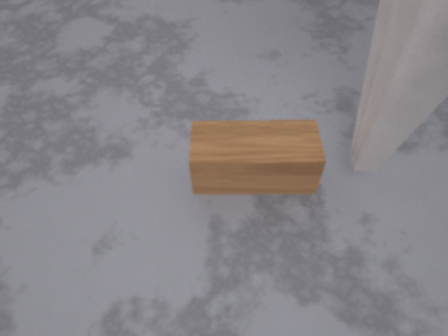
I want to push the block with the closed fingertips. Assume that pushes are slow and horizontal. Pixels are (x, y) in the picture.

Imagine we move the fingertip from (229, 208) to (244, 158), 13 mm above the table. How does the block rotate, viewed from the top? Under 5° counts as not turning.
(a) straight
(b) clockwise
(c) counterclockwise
b
